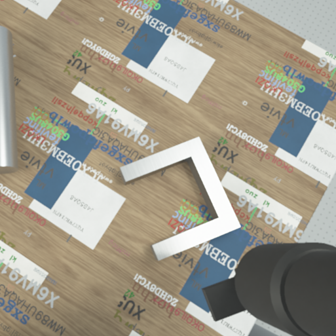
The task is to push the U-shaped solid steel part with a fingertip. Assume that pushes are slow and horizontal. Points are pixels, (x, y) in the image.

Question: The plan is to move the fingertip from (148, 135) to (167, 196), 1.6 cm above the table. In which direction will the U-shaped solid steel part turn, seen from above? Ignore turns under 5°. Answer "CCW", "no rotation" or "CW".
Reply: CCW
